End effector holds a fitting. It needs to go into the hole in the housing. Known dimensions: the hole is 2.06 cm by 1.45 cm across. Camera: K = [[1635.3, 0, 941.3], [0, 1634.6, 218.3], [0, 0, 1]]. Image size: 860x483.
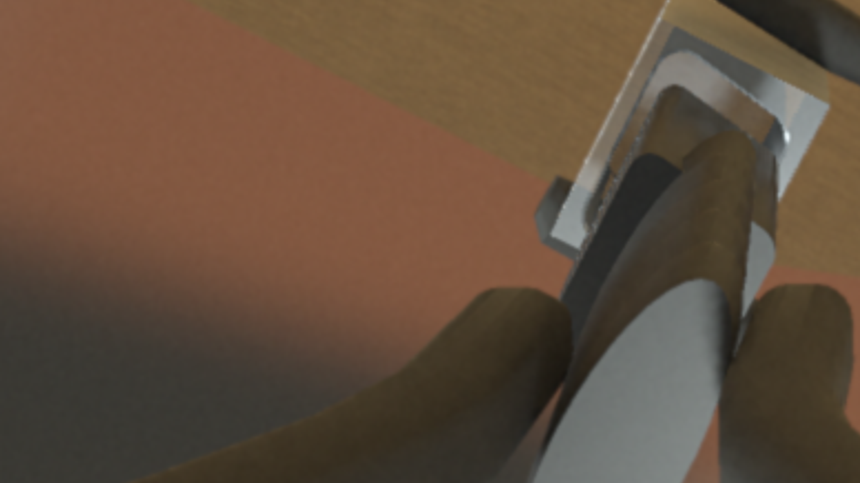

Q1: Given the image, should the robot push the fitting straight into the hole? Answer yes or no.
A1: Yes. It's lined up and straight, so slide it straight in.

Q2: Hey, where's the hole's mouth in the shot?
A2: (689, 170)

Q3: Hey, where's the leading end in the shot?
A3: (684, 199)

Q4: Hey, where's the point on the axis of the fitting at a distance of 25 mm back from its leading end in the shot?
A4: (662, 289)

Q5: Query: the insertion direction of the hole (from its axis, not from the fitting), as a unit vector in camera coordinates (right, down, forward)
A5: [-0.09, -0.29, 0.95]

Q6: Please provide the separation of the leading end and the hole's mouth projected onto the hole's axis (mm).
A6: 11.8

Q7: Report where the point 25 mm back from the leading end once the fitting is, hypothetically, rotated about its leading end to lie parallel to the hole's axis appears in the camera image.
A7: (664, 288)

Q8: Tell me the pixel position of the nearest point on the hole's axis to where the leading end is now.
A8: (681, 203)

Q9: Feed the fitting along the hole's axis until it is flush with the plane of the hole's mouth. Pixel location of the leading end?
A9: (692, 166)

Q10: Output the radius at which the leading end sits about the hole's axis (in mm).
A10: 0.5
